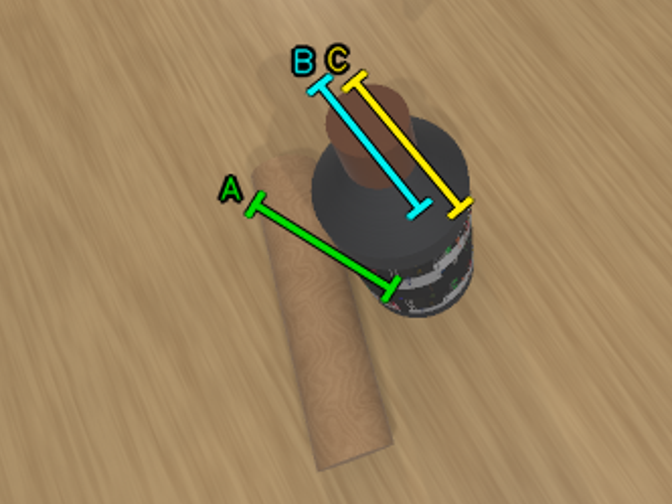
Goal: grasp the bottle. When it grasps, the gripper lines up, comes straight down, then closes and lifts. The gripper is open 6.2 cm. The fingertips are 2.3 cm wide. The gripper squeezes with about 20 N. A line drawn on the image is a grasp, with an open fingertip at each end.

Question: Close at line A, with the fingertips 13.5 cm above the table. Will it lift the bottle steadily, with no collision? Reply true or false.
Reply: false
